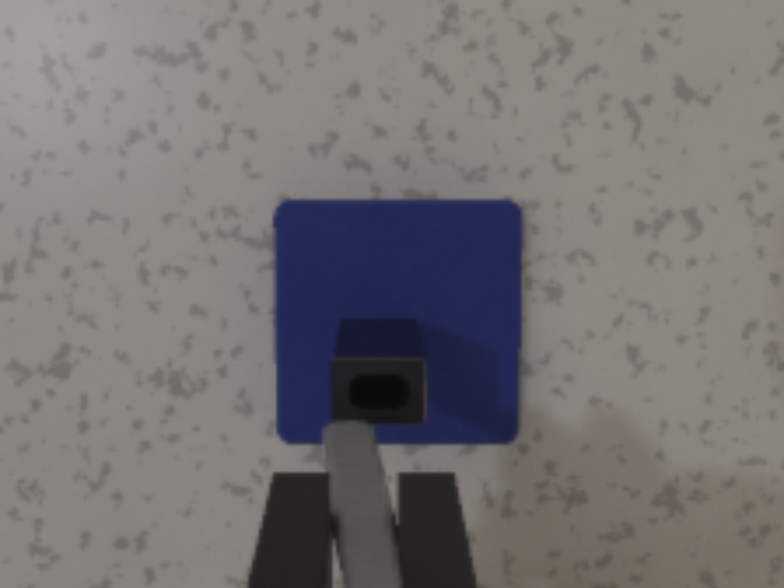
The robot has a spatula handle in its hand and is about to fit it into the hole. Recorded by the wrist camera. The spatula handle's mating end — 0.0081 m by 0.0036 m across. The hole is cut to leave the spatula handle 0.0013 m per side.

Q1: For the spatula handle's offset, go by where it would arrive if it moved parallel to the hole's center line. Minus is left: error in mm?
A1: -5.1 mm

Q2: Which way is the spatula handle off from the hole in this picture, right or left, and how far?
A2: Left, 5.1 mm

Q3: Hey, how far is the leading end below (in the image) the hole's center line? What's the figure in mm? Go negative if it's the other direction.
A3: 4.1

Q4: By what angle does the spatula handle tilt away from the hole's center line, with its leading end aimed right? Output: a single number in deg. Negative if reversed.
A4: -3.8

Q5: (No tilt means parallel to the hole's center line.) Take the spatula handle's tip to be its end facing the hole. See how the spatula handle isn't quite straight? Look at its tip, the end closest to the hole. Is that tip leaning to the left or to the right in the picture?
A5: Left

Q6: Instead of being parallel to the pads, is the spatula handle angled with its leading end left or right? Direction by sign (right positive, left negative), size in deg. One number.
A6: -3.8

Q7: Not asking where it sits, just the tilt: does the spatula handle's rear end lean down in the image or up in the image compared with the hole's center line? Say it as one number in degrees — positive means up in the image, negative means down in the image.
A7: -0.1

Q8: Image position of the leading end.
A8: (347, 427)

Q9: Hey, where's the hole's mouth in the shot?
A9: (378, 391)

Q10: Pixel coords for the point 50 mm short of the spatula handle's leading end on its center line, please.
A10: (364, 530)

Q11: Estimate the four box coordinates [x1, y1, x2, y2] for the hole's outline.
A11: [347, 374, 410, 409]

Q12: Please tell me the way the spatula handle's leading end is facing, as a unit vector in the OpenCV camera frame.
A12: [-0.07, -0.14, 0.99]

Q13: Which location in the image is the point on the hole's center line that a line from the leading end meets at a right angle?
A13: (378, 402)

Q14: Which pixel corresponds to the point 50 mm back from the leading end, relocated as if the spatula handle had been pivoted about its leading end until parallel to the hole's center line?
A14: (336, 530)

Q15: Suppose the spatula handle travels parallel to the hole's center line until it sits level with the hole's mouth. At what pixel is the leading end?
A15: (349, 415)
